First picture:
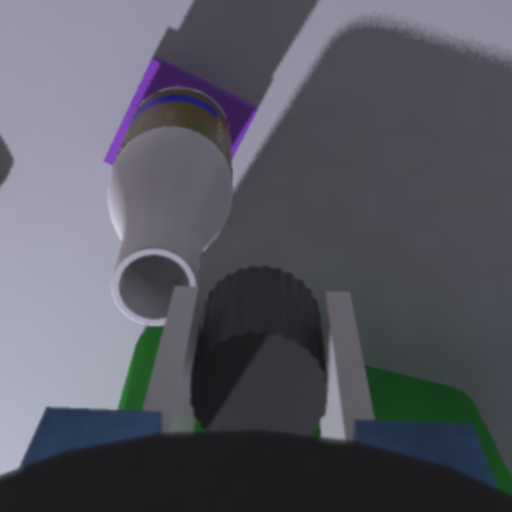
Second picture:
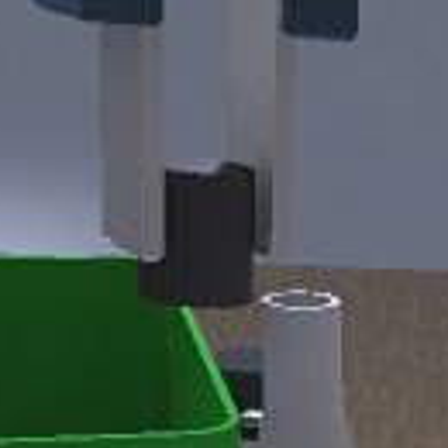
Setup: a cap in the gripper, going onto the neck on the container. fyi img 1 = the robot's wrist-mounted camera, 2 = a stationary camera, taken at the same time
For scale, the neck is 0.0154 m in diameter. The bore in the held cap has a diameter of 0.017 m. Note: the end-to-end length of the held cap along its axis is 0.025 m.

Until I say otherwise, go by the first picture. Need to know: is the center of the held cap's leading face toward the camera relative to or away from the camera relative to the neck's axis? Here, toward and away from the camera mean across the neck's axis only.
away
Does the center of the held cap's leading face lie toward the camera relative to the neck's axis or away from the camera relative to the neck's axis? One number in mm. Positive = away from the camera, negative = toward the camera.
5.6
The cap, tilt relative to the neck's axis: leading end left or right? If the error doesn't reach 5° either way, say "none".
none
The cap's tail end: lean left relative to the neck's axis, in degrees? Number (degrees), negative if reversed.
3.4
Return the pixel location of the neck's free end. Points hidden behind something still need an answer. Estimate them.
(154,287)
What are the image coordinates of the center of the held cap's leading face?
(260,320)
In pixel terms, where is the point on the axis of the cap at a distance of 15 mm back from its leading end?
(259,362)
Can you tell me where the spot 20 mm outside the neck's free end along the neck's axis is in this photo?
(145,341)
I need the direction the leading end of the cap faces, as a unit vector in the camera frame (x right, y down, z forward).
[0.04, -0.33, 0.94]
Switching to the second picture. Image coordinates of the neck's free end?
(300,300)
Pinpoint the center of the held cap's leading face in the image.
(196,296)
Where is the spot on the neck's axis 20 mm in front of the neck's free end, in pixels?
(298,197)
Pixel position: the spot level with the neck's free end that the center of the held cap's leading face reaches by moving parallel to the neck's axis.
(196,300)
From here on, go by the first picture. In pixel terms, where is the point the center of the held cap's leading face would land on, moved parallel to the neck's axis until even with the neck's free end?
(260,318)
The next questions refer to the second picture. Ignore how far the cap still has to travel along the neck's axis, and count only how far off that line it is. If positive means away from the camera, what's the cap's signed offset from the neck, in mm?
-1.7 mm
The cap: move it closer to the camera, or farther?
Farther
